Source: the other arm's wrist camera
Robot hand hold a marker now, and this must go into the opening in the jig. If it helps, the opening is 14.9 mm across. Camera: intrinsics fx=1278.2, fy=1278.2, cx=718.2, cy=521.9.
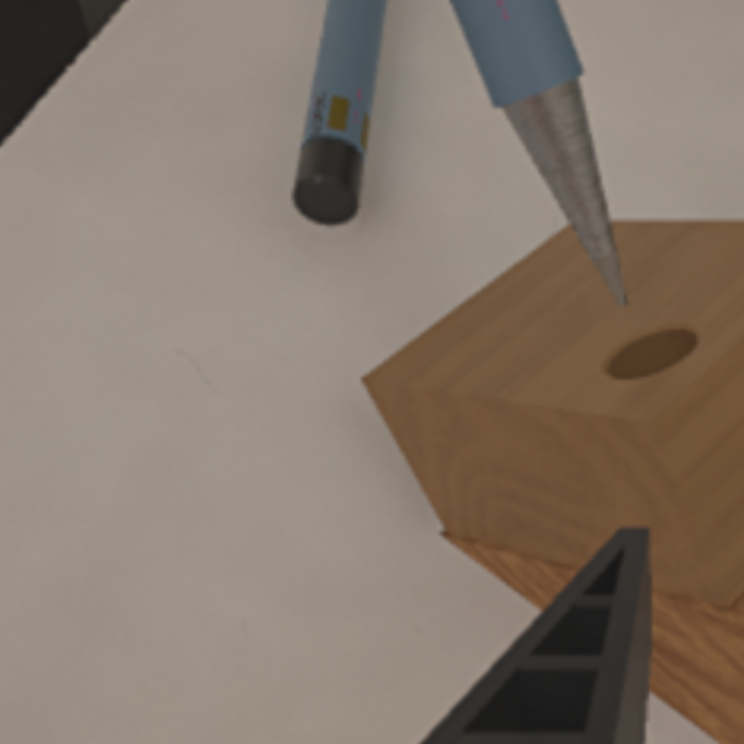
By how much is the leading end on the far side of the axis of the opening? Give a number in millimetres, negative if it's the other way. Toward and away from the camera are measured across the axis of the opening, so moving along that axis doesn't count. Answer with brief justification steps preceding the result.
Leading end at [623, 304], opening at [651, 350]
Gap along the axis ≈ 6.0 mm
Pushed straight in, it lands at [636, 337]
Its miss has a component of 17.7 px away from the camera
Scale that way ≈ 2.65 px/mm
Offset = 17.7 / 2.65 = 6.7 mm
Answer: 6.7
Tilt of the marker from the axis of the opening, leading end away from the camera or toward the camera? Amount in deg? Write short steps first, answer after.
If it were straight, the marker would be seen about 68° from end-on
It's seen about 78° from end-on
Its back end leans 78 - 68 = 10° away from the camera, so its leading end points toward the camera
Answer: toward, 10°
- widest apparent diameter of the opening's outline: 96 px
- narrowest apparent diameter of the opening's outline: 41 px
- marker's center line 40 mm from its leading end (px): [523, 49]
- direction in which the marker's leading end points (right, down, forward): [0.34, 0.86, 0.38]
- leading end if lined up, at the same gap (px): [637, 317]
